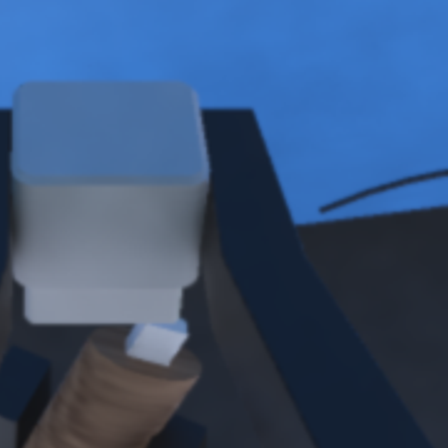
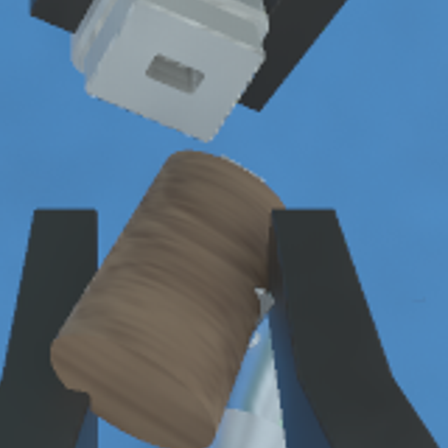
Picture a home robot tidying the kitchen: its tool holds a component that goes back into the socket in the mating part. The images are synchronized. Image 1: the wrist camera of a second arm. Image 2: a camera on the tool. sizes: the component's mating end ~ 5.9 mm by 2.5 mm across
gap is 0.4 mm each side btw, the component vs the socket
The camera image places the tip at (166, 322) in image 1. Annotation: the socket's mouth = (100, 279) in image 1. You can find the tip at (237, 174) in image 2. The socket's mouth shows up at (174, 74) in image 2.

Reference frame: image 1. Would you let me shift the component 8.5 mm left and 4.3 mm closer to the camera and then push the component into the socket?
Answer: No. Swing the component's rear end 20 deg right and 4 deg farther from the camera, pivoting on its tip. Then make that move, and push it straight in.
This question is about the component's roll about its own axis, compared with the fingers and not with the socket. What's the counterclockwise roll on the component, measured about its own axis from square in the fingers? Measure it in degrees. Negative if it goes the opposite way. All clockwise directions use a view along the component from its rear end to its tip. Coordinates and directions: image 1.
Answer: -28
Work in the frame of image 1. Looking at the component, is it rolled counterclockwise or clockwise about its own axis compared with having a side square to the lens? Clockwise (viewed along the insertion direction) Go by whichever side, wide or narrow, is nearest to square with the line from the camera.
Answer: Clockwise
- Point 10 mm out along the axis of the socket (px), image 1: (97, 335)
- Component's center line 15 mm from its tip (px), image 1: (119, 394)
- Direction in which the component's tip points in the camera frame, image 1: [0.35, -0.75, -0.56]
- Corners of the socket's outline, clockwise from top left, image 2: (156, 52), (206, 74), (192, 95), (143, 75)
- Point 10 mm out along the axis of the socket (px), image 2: (182, 119)
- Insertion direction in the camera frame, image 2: [-0.03, -0.56, 0.83]
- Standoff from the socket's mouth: 11.3 mm
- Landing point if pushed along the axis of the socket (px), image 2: (226, 122)
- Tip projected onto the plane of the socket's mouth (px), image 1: (172, 259)
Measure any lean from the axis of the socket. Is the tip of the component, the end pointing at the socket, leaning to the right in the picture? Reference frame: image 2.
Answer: Yes
